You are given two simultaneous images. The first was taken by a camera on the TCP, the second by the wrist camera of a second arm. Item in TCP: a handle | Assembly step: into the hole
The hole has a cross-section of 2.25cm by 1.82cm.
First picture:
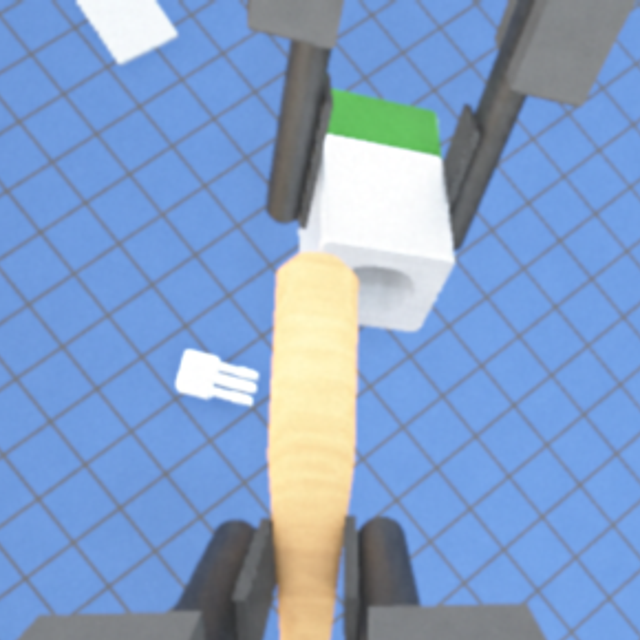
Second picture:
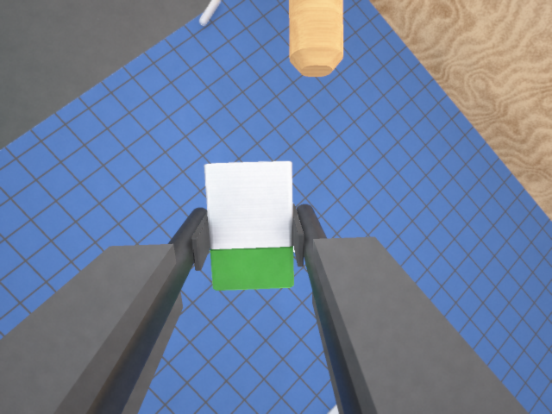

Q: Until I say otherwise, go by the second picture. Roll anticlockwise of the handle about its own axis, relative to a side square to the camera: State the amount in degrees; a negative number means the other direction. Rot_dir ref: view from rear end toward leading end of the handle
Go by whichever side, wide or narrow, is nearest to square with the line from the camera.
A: 11
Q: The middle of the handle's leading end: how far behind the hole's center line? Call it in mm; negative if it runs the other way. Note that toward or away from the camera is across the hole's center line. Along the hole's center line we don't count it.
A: -37.3
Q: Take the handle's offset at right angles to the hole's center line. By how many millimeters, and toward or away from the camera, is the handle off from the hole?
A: 37.3 mm toward the camera.
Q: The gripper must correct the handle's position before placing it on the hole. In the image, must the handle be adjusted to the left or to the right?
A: To the left
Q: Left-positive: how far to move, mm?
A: 25.8 mm
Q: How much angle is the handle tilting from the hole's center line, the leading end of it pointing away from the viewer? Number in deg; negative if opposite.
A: -10
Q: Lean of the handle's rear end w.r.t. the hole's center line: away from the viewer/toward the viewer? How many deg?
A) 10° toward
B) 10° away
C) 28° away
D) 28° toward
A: B
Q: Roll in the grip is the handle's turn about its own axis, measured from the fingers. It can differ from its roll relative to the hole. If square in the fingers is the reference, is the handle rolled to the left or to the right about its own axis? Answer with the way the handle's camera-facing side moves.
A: left
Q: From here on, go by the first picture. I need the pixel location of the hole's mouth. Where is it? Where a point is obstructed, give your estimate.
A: (374, 289)
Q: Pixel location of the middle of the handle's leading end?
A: (318, 262)
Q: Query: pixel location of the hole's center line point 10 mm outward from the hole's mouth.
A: (376, 319)
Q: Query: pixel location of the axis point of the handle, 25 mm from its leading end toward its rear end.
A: (314, 374)
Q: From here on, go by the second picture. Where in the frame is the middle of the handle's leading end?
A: (316, 71)
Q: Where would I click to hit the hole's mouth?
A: (250, 162)
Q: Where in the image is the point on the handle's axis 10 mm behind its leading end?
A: (315, 39)
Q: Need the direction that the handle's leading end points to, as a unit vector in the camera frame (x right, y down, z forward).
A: [0.01, 1.00, 0.00]
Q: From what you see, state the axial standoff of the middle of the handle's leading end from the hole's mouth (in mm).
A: 28.4 mm
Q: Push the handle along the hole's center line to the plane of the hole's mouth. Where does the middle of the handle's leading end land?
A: (316, 161)
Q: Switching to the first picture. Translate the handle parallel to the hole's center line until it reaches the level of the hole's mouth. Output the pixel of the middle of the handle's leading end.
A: (315, 161)
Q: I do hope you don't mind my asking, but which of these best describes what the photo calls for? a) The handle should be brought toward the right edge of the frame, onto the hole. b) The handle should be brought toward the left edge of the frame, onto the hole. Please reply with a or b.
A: a
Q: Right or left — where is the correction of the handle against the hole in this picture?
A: Right
